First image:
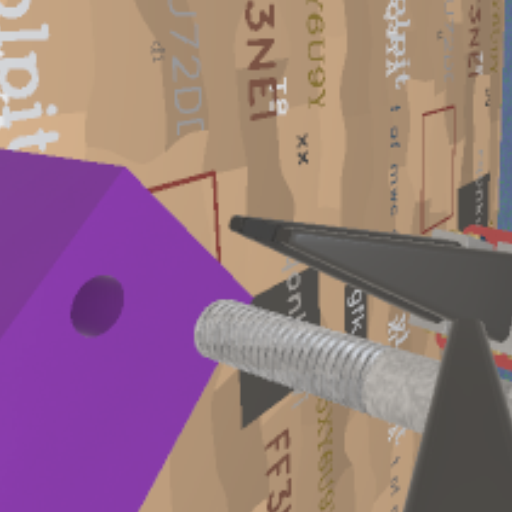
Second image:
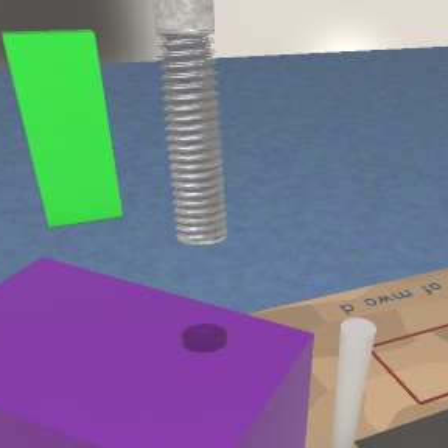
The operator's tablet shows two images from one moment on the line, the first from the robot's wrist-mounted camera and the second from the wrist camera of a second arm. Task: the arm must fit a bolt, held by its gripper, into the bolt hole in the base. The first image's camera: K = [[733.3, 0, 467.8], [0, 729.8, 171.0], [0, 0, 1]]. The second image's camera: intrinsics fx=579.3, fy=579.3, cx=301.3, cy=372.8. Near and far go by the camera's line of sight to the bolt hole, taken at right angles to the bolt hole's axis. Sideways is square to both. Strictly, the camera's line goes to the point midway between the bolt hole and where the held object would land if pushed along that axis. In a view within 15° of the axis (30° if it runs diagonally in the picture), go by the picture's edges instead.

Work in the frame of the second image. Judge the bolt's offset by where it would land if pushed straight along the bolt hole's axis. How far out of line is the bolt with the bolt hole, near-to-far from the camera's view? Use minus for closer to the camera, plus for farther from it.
-1.4 mm
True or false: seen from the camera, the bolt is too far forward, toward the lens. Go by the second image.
True
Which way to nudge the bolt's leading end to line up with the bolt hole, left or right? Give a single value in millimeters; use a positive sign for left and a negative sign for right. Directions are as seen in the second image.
0.8
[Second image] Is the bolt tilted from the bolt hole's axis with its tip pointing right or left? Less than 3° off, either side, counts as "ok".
ok
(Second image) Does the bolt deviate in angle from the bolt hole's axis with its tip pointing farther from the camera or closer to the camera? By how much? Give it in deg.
Closer, 8.2°
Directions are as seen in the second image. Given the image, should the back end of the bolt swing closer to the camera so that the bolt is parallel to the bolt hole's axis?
Yes
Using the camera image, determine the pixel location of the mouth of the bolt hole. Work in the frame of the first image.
(98, 305)
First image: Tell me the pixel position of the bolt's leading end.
(217, 327)
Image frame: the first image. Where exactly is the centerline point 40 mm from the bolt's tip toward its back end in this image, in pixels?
(416, 392)
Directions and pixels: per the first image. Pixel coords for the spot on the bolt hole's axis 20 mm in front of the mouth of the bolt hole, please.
(186, 327)
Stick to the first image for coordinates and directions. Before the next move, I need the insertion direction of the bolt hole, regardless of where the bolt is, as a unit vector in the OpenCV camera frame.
[-0.92, -0.11, 0.38]
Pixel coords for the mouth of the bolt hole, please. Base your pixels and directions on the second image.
(204, 337)
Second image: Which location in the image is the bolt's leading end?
(202, 237)
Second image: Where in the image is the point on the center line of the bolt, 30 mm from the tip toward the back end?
(187, 63)
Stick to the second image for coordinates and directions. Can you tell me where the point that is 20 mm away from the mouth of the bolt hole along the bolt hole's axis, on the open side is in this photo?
(199, 258)
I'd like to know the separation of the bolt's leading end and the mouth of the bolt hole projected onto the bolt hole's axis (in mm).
25.2 mm
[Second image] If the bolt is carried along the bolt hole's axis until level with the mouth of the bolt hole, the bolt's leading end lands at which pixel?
(208, 341)
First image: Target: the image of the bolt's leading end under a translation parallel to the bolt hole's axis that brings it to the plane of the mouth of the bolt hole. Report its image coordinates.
(105, 300)
